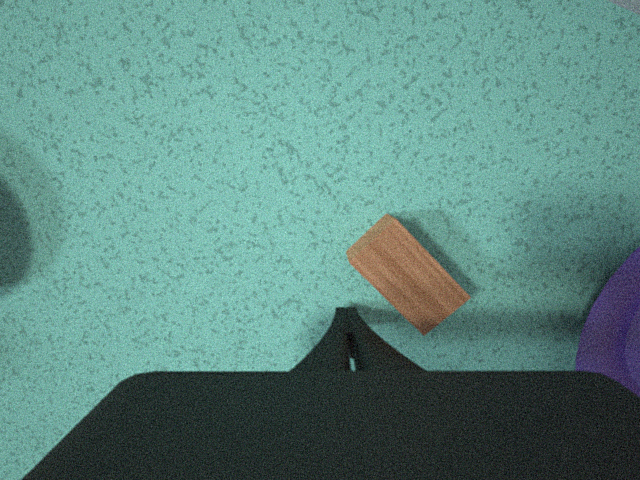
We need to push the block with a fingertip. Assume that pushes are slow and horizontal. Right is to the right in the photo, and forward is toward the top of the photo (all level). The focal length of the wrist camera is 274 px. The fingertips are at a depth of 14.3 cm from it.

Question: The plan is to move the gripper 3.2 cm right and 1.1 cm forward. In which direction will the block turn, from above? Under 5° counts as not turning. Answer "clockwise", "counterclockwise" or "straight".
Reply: counterclockwise
